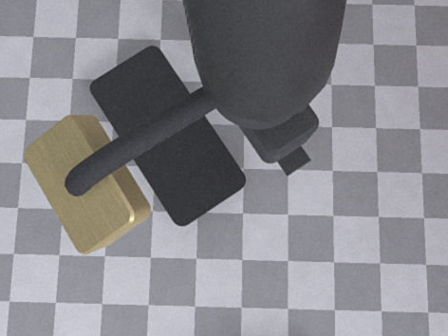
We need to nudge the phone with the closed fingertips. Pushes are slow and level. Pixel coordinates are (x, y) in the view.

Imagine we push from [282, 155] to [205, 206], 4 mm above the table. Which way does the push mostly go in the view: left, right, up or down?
left

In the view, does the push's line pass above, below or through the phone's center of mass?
Below it

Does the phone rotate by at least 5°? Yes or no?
Yes
